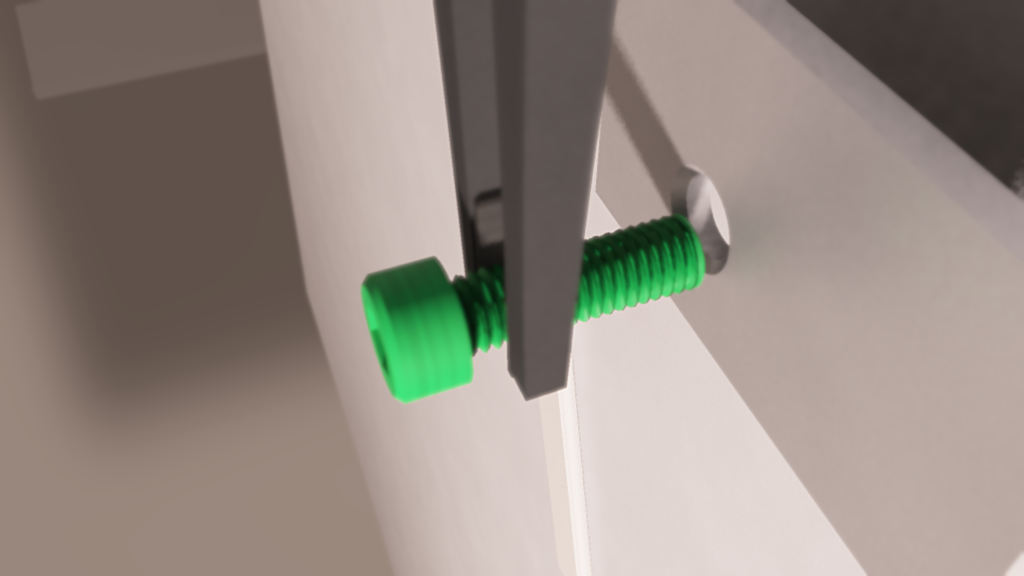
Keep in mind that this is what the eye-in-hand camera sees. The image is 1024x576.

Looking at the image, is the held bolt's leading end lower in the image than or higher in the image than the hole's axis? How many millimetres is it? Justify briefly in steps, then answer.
Tip at (686, 250), hole at (698, 220)
Gap along the axis ≈ 2.8 mm
Pushed straight in, it lands at (705, 244)
Its miss has a component of 25.4 px down in the image
Scale that way ≈ 7.93 px/mm
Offset = 25.4 / 7.93 = 3.2 mm
Answer: Lower, 3.2 mm
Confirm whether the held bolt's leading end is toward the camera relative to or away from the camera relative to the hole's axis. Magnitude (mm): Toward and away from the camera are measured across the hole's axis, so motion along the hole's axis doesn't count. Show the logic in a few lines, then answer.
Tip at (686, 250), hole at (698, 220)
Gap along the axis ≈ 2.8 mm
Pushed straight in, it lands at (705, 244)
Its miss has a component of 0.1 px toward the camera
Scale that way ≈ 3.63 px/mm
Offset = 0.1 / 3.63 = 0.0 mm
Answer: 0.0 mm
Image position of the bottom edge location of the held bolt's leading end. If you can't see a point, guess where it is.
(696, 287)
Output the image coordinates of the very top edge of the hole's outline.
(686, 177)
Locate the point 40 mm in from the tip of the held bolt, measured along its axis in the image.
(378, 341)
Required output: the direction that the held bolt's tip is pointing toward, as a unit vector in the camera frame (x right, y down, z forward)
[0.93, -0.27, 0.25]
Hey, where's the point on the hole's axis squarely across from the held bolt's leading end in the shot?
(678, 225)
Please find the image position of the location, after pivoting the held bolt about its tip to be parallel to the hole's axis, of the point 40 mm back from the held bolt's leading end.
(378, 341)
